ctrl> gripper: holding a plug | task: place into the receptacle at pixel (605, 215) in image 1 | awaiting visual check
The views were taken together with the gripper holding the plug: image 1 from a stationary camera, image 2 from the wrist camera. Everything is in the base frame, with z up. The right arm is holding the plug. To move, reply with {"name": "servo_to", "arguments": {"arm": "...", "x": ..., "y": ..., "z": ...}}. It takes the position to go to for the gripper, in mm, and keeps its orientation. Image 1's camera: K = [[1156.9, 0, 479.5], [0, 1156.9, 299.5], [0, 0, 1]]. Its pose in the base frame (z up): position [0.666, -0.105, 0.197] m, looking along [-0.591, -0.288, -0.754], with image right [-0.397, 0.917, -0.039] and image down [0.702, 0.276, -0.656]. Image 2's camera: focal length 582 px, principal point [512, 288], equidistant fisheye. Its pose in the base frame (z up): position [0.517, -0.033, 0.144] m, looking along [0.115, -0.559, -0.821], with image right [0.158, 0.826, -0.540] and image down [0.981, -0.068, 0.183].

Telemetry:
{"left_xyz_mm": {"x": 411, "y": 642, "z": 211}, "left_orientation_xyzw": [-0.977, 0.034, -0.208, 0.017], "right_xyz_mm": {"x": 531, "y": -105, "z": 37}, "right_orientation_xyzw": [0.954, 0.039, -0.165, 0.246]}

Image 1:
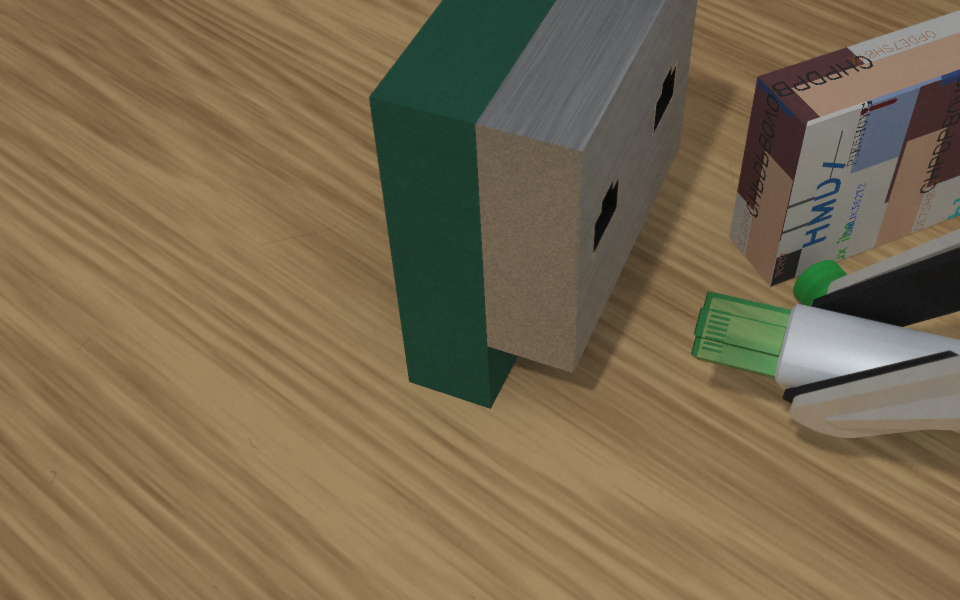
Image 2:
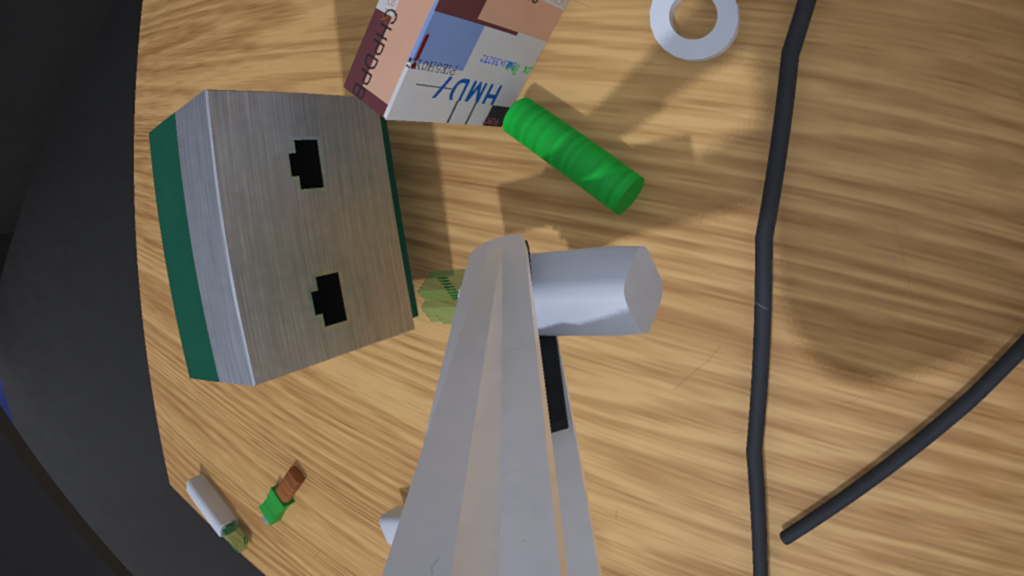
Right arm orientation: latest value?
[0.954, 0.039, -0.165, 0.246]
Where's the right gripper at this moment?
{"x": 531, "y": -105, "z": 37}
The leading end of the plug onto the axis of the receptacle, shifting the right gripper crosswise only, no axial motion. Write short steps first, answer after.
Now at {"x": 531, "y": -105, "z": 37}
Move by {"x": -4, "y": 0, "z": 16}
x: 531 - 4 = 527
y: -105 + 0 = -105
z: 37 + 16 = 53
=> {"name": "servo_to", "arguments": {"arm": "right", "x": 527, "y": -105, "z": 53}}
